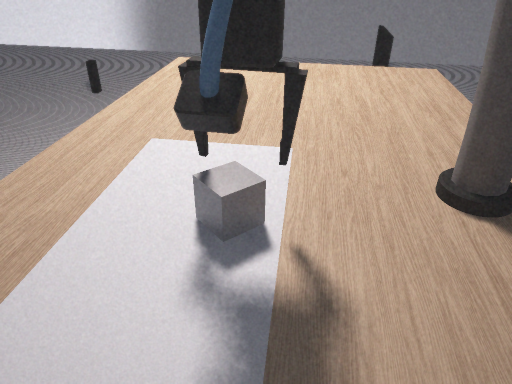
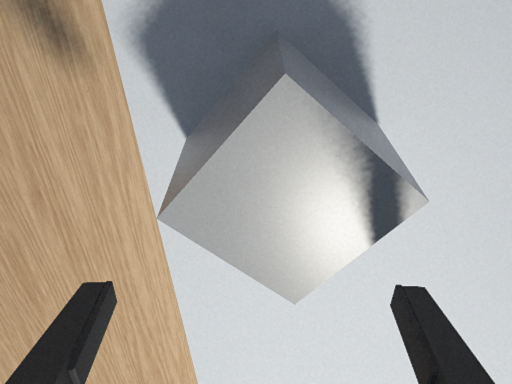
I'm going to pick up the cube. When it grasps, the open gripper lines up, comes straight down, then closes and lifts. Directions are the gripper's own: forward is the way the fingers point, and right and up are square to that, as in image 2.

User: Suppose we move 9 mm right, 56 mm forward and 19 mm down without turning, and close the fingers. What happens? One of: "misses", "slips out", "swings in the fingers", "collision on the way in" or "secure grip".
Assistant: slips out
